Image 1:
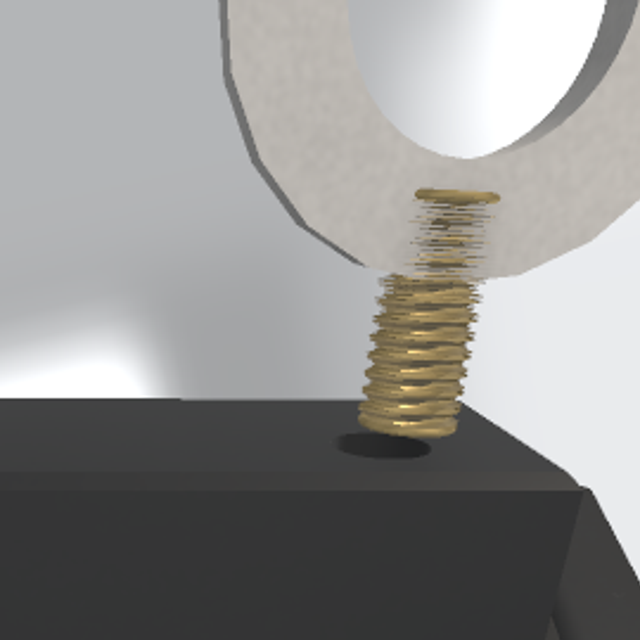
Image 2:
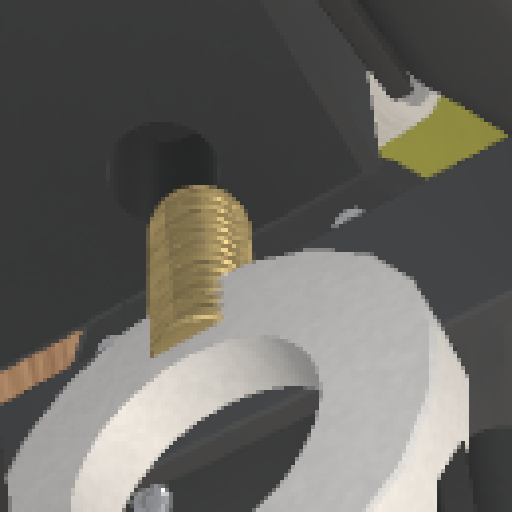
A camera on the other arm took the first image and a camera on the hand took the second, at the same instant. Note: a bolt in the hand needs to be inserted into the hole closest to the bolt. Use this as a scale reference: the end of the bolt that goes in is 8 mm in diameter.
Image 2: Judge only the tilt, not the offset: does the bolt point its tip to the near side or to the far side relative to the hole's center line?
far side
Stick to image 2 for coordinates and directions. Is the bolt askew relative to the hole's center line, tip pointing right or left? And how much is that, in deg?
left, 0.9 degrees
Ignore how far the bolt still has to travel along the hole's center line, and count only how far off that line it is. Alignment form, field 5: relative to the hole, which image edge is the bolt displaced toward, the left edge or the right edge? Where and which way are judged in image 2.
Right edge
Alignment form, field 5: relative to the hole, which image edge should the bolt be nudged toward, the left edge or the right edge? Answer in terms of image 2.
Left edge
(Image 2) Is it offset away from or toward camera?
Away
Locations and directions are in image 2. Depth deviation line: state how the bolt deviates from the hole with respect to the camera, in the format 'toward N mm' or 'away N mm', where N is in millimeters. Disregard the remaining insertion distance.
away 3.0 mm
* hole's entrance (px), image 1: [380, 445]
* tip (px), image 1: [405, 426]
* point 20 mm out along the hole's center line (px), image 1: [418, 168]
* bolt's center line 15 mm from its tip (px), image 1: [444, 210]
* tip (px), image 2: [199, 230]
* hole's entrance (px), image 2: [163, 174]
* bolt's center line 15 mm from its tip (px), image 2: [205, 353]
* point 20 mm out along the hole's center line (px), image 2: [161, 348]
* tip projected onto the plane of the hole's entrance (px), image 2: [199, 211]
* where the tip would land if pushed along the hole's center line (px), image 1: [401, 458]
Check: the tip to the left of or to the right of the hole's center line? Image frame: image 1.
right
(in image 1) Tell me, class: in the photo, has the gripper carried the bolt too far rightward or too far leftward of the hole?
It has carried it too far rightward.
